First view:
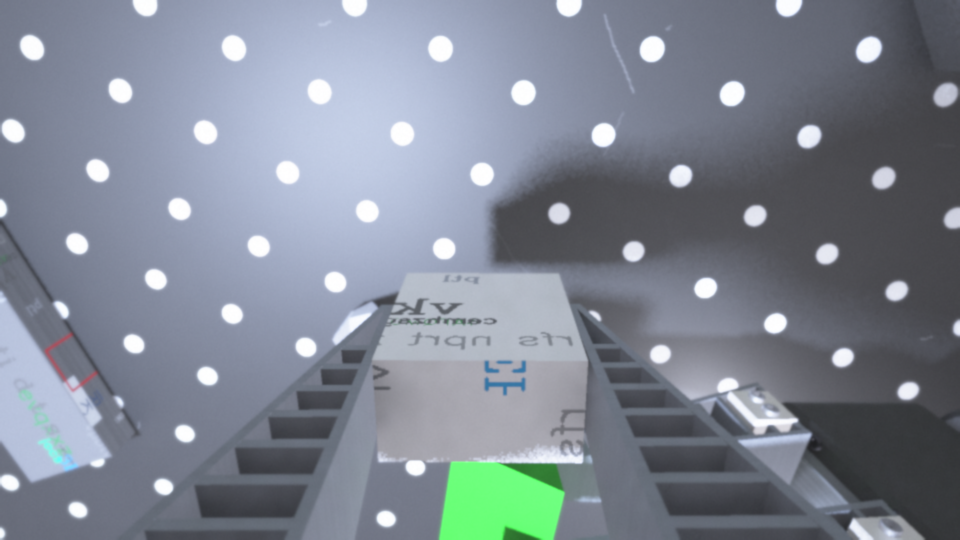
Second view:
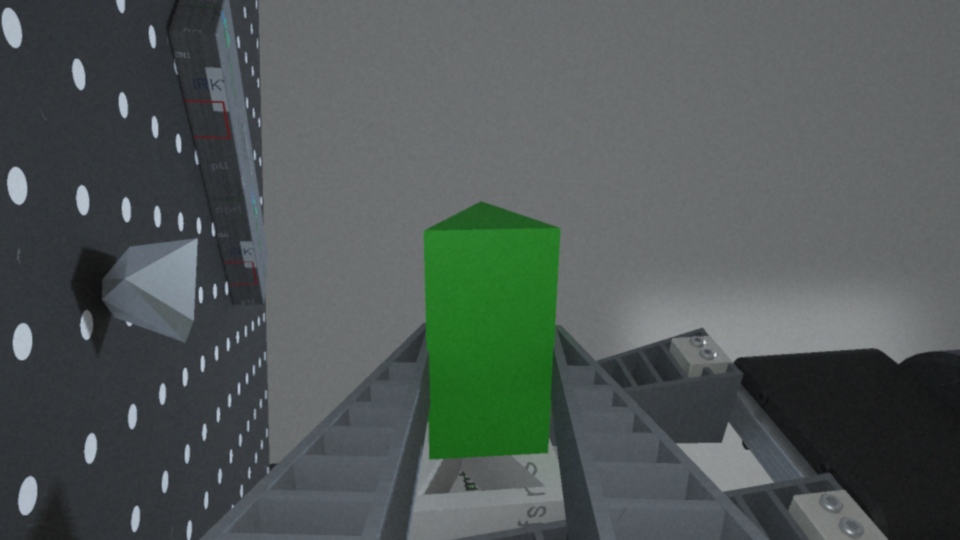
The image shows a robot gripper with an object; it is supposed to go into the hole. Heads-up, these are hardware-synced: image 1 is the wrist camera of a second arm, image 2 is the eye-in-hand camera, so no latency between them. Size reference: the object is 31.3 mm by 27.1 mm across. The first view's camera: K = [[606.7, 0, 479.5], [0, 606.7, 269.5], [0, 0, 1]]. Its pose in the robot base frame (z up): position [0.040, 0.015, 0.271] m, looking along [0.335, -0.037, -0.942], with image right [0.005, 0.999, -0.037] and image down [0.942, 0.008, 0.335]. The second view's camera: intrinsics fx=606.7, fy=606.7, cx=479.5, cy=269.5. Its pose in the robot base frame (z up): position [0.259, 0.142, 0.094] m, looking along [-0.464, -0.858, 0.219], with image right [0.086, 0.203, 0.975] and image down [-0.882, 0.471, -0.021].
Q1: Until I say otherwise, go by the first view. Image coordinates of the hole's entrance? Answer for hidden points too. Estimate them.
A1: x=508, y=407
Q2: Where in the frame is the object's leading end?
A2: x=520, y=448
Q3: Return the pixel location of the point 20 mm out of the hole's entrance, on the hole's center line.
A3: x=507, y=471
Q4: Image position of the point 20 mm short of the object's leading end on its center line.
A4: x=508, y=504
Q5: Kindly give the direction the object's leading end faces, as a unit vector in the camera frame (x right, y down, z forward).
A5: [0.14, -0.91, -0.38]
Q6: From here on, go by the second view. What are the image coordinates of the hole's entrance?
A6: x=479, y=460
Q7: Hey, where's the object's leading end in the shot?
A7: x=485, y=435
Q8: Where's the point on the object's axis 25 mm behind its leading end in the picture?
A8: x=486, y=354
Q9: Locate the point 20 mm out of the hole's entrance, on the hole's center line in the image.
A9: x=487, y=407
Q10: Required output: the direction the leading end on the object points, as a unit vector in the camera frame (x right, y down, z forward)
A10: [-0.01, 0.94, 0.34]
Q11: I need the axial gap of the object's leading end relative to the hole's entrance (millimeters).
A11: 13 mm
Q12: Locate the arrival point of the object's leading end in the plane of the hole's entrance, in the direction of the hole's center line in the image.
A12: x=480, y=469
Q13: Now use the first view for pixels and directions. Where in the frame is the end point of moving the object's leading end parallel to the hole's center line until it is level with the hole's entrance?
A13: x=521, y=407
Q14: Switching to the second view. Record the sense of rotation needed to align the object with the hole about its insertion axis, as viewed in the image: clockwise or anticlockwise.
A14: anticlockwise
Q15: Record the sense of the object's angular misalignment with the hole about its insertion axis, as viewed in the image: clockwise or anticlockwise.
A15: clockwise
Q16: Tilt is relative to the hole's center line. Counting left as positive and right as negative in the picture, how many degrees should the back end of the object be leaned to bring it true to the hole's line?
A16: -6°
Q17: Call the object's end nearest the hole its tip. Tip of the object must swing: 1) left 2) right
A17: 1
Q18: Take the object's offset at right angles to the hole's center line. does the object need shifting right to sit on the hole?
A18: no
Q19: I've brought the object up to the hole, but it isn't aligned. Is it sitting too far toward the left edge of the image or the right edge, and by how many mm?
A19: The right edge, 1 mm
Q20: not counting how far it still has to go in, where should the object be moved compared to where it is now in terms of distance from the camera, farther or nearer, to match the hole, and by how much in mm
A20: farther, 3 mm
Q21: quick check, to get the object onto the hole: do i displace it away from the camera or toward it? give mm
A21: away from the camera, 3 mm
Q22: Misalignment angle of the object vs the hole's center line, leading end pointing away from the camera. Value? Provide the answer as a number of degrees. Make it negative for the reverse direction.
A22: -7
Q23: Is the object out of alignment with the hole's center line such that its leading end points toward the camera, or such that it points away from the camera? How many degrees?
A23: toward, 7°
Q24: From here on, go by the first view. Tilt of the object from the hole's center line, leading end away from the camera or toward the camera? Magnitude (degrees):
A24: toward, 4°
